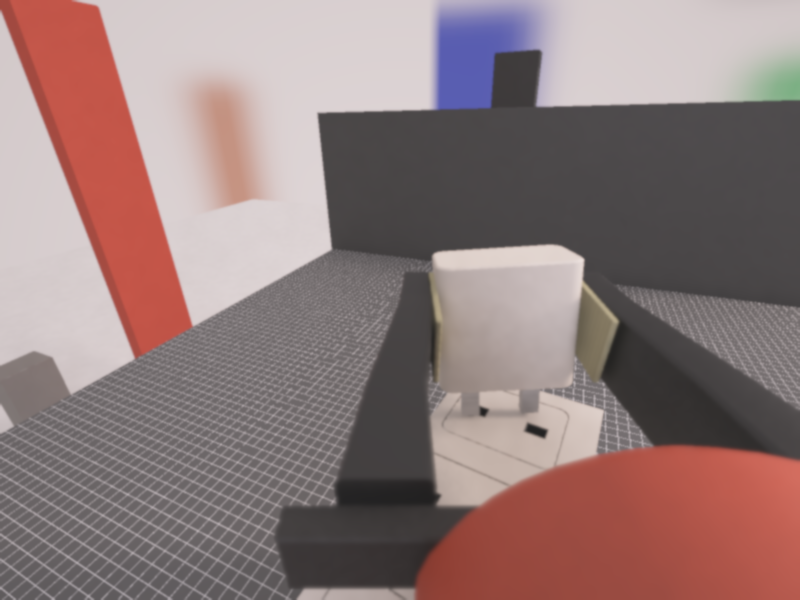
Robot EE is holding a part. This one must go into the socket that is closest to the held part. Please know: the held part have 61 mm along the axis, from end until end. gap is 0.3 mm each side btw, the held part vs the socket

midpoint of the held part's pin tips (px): [499, 412]
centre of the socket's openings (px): [505, 419]
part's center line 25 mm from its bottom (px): [500, 353]
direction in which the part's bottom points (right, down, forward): [0.06, 0.94, 0.33]
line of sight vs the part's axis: 55°
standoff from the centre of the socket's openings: 0.9 mm
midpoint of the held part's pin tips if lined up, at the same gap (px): [506, 418]
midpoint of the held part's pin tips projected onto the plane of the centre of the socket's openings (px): [499, 413]
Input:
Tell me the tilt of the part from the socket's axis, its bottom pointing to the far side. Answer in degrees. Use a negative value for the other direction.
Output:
-5
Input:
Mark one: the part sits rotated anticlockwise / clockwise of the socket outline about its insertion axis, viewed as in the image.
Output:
anticlockwise
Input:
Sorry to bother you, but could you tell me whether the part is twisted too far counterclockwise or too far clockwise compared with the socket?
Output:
Counterclockwise
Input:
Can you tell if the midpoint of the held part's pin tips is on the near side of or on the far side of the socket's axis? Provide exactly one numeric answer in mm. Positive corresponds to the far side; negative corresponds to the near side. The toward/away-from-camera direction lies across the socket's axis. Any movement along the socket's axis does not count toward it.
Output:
2.6
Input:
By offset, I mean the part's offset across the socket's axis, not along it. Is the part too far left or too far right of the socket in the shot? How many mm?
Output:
Left, 2.7 mm
